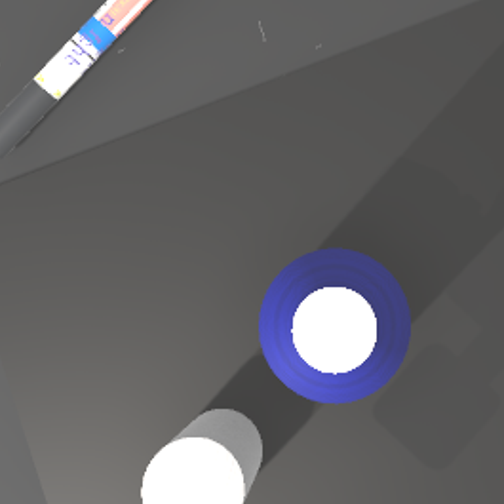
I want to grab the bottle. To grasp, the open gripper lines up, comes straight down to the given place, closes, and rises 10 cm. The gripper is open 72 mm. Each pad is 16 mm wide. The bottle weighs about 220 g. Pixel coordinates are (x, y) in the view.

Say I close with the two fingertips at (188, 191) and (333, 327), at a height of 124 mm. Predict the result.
A finger hits the bottle on the way in.
